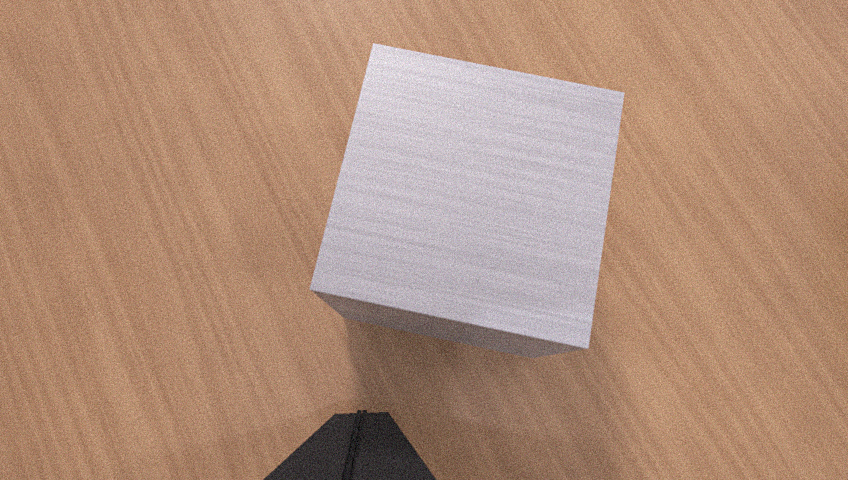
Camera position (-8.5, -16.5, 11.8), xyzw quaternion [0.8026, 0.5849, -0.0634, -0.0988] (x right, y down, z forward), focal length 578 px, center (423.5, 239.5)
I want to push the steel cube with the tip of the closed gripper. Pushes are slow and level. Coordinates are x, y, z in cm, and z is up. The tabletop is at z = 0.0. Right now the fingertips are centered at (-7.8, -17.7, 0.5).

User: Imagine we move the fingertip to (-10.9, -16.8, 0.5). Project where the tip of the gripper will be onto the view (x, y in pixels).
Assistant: (363, 261)

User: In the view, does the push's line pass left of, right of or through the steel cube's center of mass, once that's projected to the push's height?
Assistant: Left of it

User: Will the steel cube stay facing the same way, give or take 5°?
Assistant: No

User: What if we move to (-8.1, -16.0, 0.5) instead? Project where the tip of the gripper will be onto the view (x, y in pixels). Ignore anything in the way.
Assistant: (445, 388)

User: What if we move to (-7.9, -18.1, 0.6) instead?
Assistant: (341, 434)
